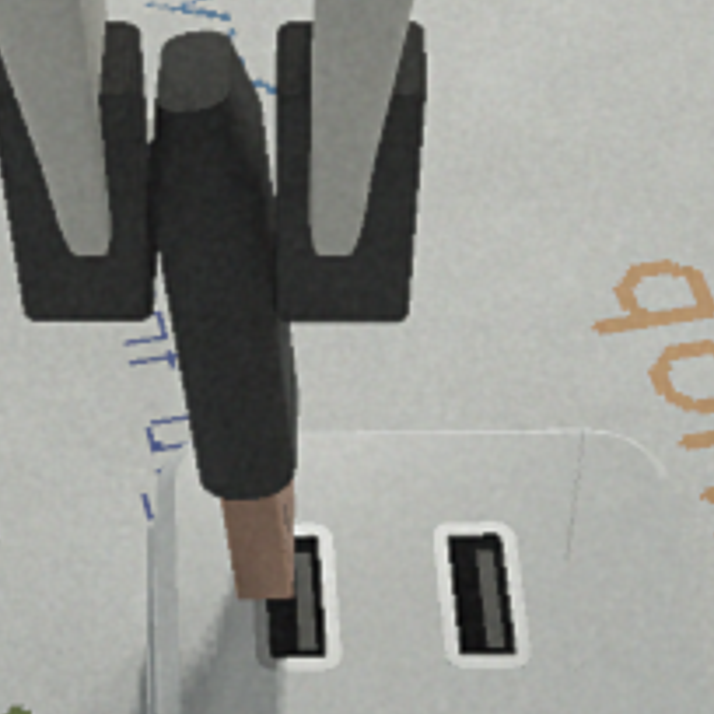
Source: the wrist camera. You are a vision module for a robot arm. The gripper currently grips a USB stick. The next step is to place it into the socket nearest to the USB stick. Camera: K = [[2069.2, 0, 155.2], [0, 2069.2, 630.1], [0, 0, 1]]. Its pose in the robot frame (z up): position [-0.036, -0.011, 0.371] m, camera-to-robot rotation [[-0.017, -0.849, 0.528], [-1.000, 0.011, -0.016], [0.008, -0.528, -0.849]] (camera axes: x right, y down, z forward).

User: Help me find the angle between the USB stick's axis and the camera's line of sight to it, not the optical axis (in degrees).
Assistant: 46°

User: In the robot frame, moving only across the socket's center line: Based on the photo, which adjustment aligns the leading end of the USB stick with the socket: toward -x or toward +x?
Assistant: -x

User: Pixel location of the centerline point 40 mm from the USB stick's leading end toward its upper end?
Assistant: (203, 130)

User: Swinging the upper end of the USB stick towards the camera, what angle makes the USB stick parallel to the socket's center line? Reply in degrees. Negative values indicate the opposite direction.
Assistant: 11

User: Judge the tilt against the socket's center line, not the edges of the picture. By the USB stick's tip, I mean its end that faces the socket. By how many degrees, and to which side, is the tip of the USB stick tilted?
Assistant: 10° to the right

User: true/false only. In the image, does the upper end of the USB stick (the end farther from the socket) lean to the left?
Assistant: true

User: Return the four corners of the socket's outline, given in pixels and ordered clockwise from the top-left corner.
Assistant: (262, 535), (319, 534), (328, 658), (269, 659)

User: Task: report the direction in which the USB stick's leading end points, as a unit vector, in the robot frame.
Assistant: [-0.20, -0.15, -0.97]

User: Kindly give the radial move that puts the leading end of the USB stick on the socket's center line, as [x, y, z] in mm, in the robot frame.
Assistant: [-1.2, -2.6, 0.0]

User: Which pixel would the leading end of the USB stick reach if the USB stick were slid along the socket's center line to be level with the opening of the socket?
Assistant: (263, 584)

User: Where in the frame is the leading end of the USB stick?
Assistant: (267, 548)

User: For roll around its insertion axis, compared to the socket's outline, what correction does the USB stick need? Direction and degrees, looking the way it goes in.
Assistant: Counterclockwise 4°

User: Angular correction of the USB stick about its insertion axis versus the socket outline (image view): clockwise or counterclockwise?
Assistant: counterclockwise

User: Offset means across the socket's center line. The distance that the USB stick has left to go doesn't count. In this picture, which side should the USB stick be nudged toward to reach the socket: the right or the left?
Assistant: It should be nudged toward the right.

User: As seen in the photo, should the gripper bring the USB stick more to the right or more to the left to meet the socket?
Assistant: It should bring it more to the right.

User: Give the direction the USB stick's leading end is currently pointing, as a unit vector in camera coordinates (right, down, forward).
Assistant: [0.15, 0.68, 0.72]

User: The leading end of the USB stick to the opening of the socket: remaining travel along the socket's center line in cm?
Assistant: 0.53 cm

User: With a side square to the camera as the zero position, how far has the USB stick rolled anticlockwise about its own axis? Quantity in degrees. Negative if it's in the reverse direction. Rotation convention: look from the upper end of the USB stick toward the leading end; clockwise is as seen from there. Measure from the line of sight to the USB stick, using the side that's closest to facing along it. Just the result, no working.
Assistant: -8

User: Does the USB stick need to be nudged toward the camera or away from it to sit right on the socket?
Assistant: Toward it

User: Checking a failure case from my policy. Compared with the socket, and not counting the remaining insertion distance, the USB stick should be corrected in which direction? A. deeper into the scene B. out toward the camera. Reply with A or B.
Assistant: B

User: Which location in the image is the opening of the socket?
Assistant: (294, 595)

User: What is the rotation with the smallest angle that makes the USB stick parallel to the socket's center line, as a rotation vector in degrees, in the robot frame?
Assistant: [9, -12, 0]
